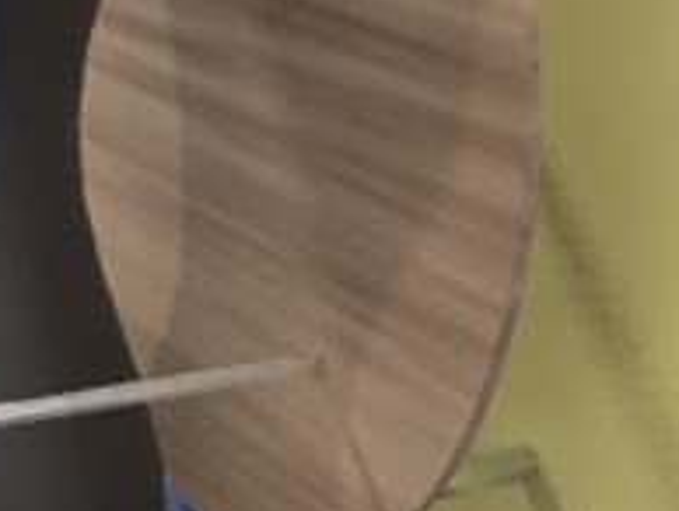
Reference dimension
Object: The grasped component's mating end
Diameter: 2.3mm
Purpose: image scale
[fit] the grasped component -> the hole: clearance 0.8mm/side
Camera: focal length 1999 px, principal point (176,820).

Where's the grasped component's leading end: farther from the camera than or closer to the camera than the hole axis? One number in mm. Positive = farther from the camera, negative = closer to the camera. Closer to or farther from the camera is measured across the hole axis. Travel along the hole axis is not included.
+0.8
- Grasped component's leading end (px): (309,364)
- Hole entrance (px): (321,371)
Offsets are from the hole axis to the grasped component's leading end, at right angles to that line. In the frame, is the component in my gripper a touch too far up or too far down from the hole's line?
up
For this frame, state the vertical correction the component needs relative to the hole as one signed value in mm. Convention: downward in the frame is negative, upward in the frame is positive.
-1.0 mm
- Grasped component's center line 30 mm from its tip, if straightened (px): (80,395)
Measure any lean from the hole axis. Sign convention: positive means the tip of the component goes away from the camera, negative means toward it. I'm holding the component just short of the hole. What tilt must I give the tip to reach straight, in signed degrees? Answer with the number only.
-4.1
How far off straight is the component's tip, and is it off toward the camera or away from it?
4.1°, away from the camera
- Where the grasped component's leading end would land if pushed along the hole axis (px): (317,363)
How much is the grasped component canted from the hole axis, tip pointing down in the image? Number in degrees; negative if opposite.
-1.4
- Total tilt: 4.3°
